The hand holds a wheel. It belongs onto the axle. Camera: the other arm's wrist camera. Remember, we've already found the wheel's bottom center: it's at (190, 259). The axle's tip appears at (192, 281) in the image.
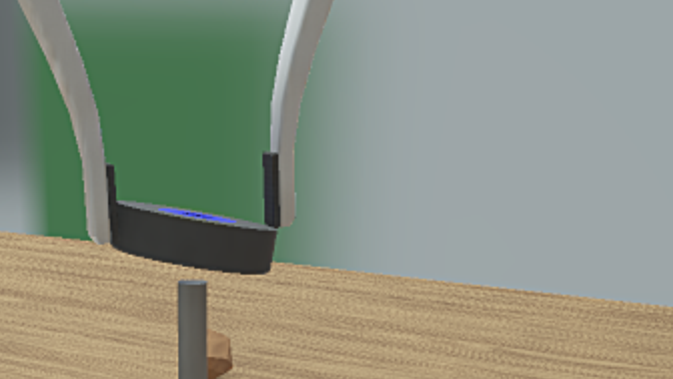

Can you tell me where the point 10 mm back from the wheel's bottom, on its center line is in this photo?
(196, 217)
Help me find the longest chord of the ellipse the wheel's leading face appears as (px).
163
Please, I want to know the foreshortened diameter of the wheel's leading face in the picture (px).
15
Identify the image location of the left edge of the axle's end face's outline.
(177, 281)
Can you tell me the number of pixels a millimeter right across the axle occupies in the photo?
4.3
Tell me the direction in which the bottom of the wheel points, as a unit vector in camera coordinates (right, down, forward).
[-0.17, 0.96, 0.21]
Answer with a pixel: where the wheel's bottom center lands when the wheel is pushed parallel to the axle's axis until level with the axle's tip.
(190, 279)
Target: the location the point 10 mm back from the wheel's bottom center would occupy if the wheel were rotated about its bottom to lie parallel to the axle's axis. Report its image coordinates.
(189, 217)
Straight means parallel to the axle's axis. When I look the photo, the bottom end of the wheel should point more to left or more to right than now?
right
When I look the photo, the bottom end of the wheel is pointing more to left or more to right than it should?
left
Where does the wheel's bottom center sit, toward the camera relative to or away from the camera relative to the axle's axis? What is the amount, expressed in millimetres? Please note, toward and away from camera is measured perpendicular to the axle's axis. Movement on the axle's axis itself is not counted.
Can't tell exactly from this view: somewhere between 5.0 mm toward and 7.0 mm away. I'd look again from closer, or from another side.
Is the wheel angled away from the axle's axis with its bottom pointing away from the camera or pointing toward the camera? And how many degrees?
3.6 degrees toward
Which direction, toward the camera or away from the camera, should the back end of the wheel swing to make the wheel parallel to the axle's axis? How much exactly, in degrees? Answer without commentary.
3.6 degrees toward
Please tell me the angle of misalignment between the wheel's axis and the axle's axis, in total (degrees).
10.1
